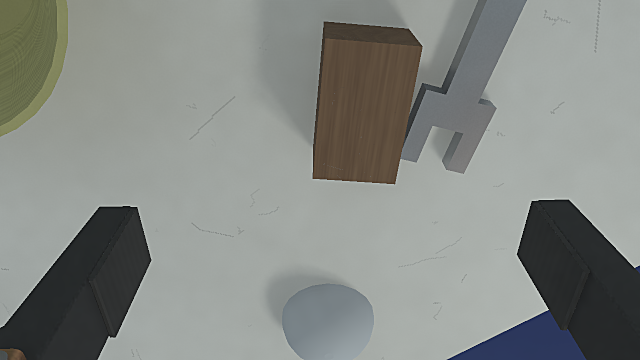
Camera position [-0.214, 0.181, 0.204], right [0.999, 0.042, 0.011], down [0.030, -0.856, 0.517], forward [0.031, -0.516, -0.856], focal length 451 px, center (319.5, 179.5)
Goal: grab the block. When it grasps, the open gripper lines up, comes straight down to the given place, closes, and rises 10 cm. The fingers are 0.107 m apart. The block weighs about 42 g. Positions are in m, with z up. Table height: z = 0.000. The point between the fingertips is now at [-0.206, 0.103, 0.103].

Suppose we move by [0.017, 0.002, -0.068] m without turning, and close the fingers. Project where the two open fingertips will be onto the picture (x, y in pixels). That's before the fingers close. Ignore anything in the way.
[240, 127] and [500, 124]

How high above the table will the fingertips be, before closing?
0.034 m

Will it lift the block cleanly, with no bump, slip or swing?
No

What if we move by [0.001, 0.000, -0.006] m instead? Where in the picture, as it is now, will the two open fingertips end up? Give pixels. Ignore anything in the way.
[155, 220] and [518, 215]

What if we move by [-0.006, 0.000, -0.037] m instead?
[161, 168] and [465, 163]

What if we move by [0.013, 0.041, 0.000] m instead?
[172, 99] and [623, 92]
